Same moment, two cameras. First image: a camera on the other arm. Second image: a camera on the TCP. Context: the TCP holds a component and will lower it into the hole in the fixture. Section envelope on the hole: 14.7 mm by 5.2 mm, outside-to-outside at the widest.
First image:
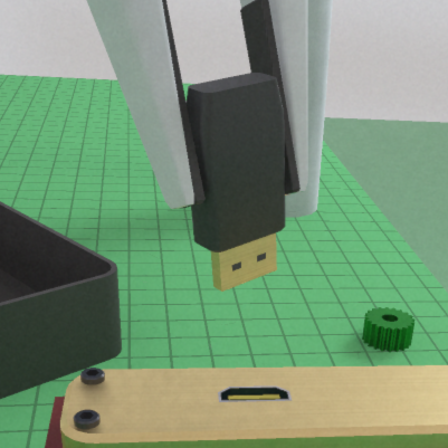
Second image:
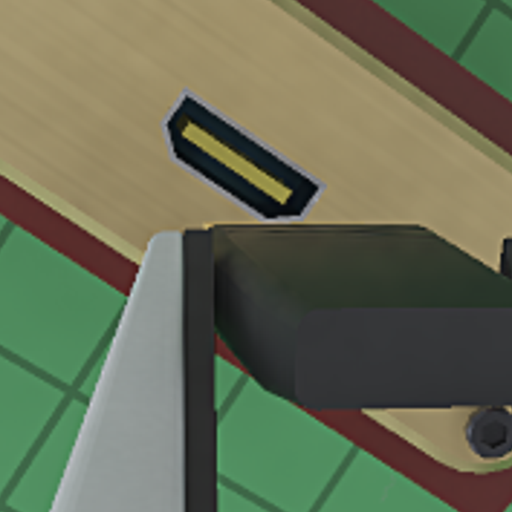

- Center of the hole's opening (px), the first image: [254, 393]
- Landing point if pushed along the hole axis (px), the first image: [238, 390]
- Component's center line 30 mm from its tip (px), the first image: [235, 125]
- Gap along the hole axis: 26.5 mm
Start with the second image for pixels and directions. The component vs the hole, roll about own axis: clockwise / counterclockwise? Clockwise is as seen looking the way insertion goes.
Counterclockwise
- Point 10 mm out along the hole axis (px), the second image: [248, 180]
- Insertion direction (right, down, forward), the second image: [-0.18, -0.26, 0.95]
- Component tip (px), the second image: [290, 250]
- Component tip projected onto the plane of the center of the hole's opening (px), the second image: [257, 198]
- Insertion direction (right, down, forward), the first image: [-0.08, 0.84, 0.53]
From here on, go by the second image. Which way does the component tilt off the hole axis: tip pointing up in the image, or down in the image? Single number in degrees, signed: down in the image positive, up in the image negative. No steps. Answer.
0
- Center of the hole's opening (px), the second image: [237, 164]
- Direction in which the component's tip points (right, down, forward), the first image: [0.00, 0.81, 0.59]
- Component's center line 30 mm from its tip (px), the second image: [388, 333]
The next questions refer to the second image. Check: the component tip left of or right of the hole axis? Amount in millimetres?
Right, 1.7 mm
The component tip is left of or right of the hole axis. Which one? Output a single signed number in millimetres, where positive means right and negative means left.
1.7
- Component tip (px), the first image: [243, 277]
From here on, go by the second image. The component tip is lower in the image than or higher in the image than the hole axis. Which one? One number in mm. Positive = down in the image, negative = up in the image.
3.2
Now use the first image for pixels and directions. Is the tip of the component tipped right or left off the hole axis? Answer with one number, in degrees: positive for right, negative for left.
4
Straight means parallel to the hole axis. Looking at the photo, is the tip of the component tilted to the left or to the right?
To the right.
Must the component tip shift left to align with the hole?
No
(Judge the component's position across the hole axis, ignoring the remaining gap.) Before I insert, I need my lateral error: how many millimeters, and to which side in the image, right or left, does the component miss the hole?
3.4 mm, left
